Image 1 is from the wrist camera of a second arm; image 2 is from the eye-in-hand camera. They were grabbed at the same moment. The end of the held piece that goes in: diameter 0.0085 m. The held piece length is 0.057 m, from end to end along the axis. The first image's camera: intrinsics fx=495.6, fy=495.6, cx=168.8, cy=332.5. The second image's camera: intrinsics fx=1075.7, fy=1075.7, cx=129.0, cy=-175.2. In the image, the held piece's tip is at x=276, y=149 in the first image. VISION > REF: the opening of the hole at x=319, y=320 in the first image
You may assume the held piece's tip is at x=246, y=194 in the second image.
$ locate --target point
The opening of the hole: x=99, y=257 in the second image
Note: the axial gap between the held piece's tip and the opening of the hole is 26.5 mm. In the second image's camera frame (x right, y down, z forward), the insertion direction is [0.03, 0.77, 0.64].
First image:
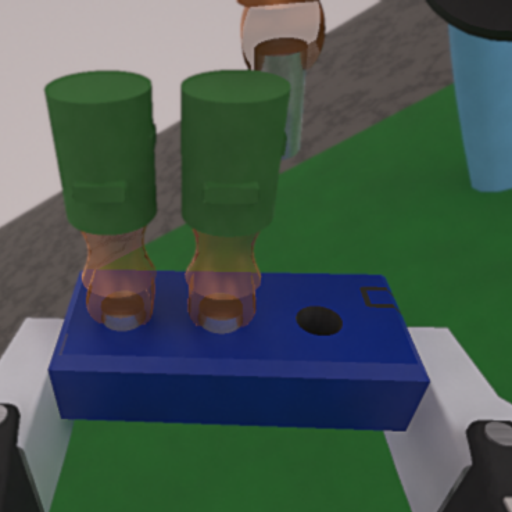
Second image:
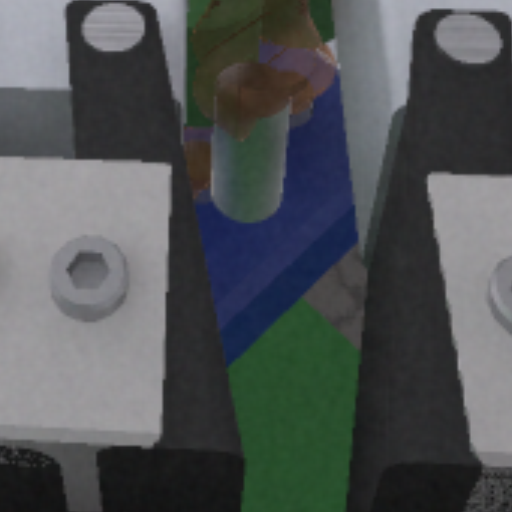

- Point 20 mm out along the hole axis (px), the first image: x=340, y=230
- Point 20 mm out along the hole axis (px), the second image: x=92, y=177
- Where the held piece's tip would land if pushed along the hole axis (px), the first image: x=261, y=267
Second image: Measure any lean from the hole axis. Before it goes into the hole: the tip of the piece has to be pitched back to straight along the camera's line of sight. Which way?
Away from the lens
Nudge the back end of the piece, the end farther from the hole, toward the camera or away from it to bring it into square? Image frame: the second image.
Toward the camera
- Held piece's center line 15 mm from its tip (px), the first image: x=279, y=63
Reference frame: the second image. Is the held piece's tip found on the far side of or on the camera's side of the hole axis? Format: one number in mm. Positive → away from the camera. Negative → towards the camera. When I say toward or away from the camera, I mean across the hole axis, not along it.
-6
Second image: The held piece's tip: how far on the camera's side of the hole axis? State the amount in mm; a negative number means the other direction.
6
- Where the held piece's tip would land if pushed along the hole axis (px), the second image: x=237, y=302
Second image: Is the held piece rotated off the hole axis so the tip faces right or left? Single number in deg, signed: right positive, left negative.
-1
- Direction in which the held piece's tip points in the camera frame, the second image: [0.01, 0.85, 0.53]
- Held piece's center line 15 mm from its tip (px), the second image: x=252, y=105
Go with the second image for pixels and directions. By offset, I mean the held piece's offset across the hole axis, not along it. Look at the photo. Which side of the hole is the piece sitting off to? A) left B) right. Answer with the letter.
B
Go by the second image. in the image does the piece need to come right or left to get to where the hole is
left
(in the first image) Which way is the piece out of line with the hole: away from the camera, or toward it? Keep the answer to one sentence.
It is out of line away from the camera.
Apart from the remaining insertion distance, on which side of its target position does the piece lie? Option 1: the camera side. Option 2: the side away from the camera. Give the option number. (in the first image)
2
